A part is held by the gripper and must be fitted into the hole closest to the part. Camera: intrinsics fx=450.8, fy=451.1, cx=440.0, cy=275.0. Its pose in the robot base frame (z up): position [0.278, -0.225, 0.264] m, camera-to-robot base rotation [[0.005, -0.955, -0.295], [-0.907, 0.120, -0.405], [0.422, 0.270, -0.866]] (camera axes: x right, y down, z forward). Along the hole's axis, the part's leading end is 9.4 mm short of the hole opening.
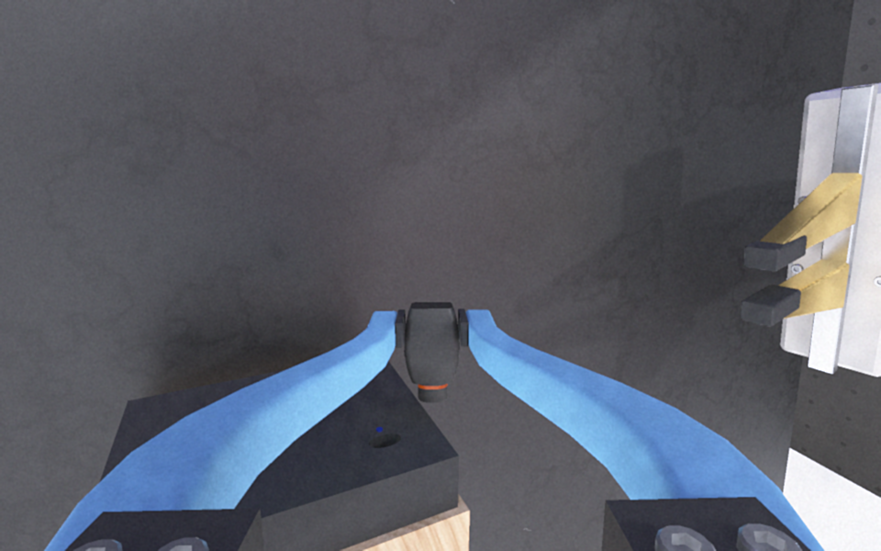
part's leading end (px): (432, 399)
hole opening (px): (385, 440)
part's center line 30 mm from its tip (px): (431, 308)
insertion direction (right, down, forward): [-0.01, 0.96, 0.30]
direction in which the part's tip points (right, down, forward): [0.01, 0.98, 0.20]
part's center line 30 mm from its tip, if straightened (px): (432, 311)
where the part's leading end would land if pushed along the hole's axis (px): (432, 424)
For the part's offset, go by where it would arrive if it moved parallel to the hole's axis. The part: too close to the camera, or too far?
Too far
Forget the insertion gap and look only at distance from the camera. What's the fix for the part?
Move it toward the camera.
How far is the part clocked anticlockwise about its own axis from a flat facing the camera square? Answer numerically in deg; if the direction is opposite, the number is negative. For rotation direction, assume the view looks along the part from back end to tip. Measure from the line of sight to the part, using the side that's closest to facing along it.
-1
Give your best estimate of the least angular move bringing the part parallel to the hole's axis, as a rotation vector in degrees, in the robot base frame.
[0, -5, 2]
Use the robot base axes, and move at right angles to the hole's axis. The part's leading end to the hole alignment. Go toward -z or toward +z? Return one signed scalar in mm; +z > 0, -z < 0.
+1.4
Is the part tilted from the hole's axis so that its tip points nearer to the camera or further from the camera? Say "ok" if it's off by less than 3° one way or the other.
nearer
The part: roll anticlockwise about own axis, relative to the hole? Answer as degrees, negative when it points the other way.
-25
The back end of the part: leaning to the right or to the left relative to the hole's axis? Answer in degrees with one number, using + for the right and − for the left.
0
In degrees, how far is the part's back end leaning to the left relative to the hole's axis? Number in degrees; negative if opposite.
0
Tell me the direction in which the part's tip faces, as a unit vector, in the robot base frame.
[-1.00, 0.03, 0.09]
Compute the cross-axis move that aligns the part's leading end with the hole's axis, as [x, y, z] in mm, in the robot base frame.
[0.0, 16.6, 1.4]
